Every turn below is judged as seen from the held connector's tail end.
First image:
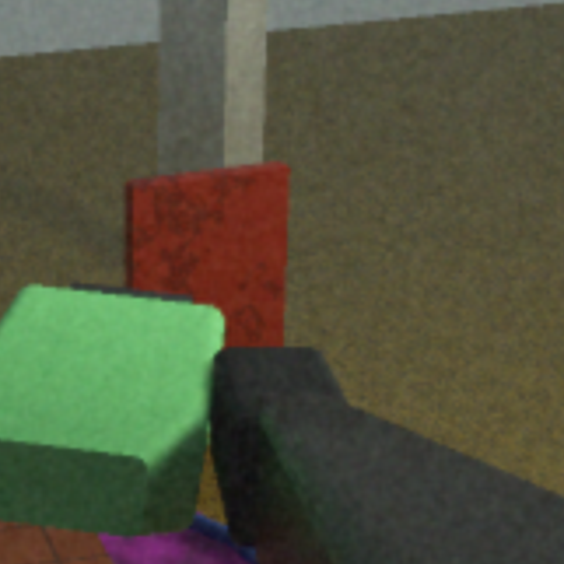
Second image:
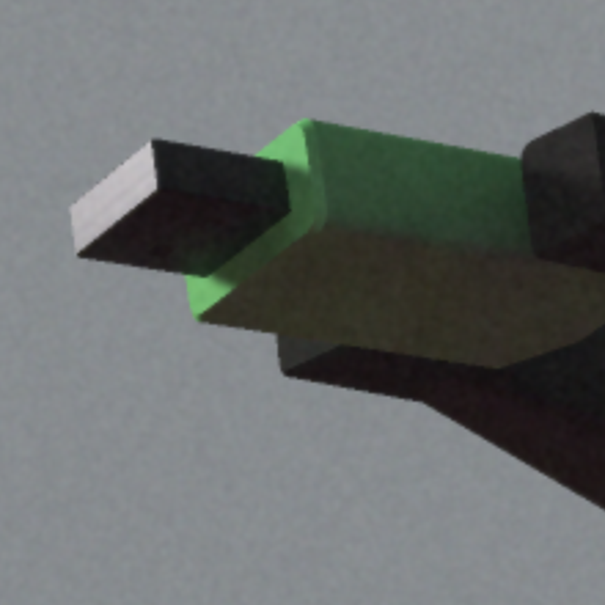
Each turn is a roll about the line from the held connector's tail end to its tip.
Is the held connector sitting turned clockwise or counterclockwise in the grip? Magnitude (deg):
5 deg clockwise

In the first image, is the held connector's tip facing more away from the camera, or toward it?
away
